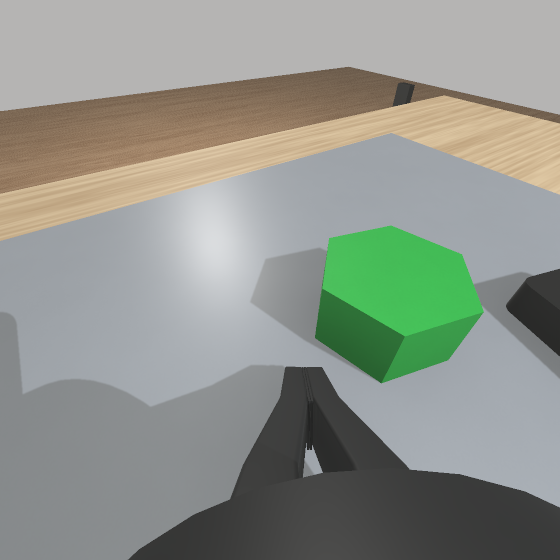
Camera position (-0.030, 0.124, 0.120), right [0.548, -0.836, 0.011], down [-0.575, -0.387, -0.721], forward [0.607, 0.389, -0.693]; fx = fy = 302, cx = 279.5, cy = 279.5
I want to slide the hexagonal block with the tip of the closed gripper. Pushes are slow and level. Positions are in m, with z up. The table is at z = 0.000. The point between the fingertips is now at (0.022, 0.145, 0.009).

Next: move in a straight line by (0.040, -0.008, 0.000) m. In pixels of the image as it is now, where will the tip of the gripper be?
(363, 327)

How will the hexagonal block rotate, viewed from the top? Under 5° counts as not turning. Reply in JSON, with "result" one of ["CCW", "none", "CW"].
{"result": "none"}

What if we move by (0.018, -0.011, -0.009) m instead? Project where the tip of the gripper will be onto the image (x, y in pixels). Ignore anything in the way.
(345, 377)

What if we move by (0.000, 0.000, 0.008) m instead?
(304, 376)
